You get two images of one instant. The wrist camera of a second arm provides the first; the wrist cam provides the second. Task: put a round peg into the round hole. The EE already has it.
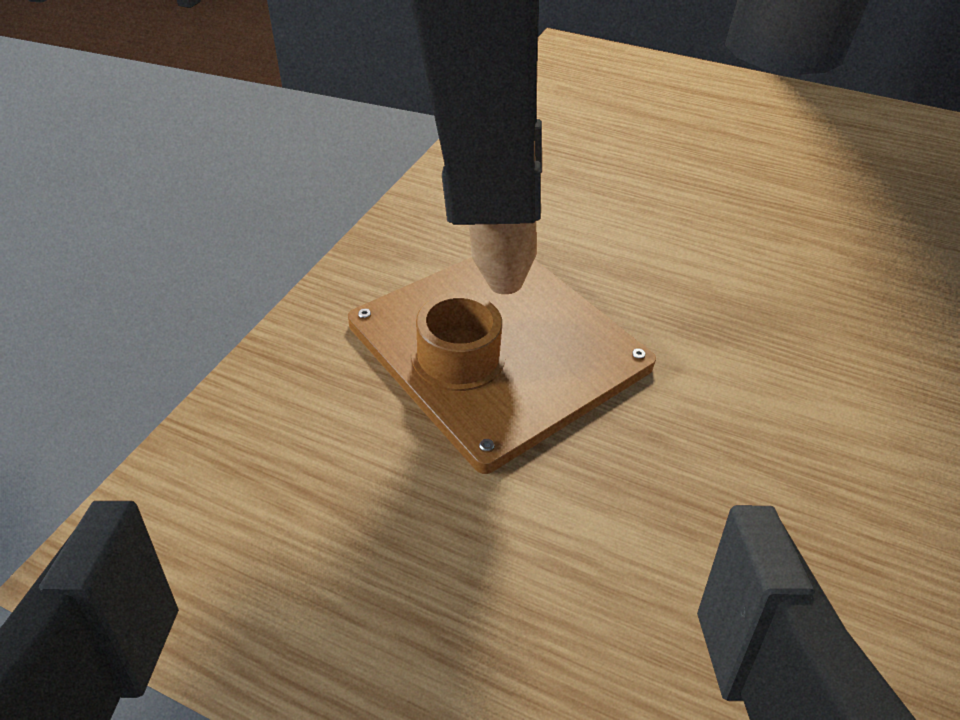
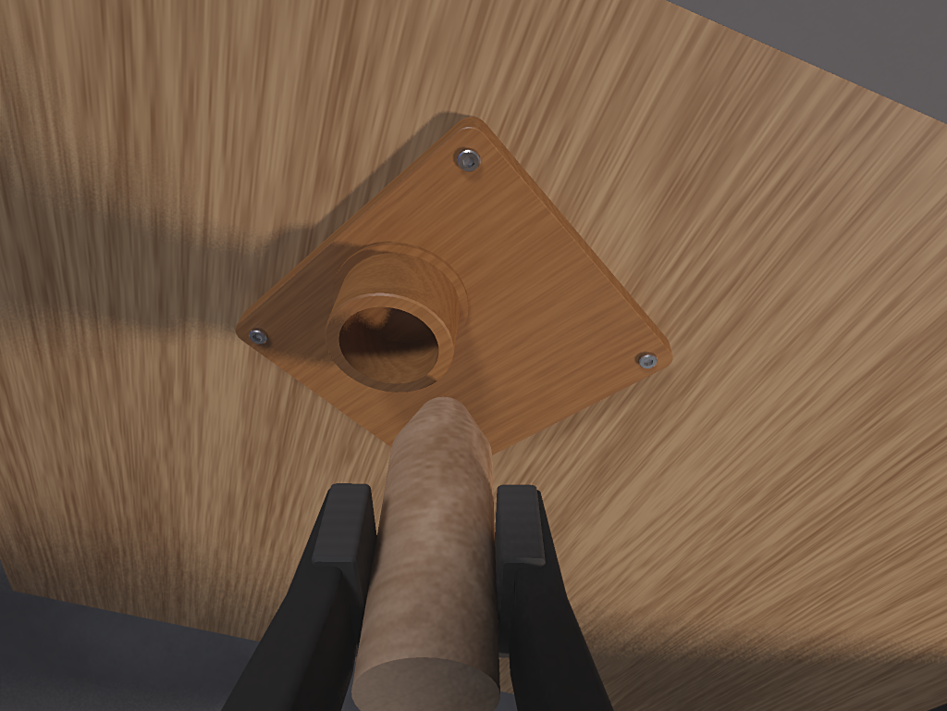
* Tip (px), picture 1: (506, 284)
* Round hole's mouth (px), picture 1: (459, 320)
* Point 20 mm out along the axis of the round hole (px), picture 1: (460, 271)
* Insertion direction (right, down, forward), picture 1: [-0.04, 0.69, 0.72]
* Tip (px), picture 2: (444, 416)
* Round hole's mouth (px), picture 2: (388, 347)
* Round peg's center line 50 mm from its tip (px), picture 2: (430, 626)
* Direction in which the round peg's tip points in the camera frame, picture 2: [0.00, -0.57, 0.82]
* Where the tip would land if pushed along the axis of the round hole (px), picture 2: (446, 396)
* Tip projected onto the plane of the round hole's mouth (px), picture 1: (504, 298)
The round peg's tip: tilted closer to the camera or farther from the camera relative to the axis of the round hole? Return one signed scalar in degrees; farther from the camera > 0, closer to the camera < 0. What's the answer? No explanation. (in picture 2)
7
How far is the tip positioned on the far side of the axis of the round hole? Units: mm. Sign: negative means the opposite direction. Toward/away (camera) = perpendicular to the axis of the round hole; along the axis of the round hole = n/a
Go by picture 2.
11.4
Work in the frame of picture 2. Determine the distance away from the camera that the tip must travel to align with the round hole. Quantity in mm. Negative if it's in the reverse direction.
-11.4
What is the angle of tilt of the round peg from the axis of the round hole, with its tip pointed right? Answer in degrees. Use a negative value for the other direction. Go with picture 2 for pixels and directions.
-2
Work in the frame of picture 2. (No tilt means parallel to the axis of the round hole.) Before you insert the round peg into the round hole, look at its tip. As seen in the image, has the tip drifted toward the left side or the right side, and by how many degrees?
The left side, 2 degrees
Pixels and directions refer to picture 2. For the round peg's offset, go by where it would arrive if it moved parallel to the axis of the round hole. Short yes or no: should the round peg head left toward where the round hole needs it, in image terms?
Yes
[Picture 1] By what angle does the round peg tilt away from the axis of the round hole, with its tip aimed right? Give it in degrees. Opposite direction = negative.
7
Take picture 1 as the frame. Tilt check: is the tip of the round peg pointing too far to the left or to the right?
right
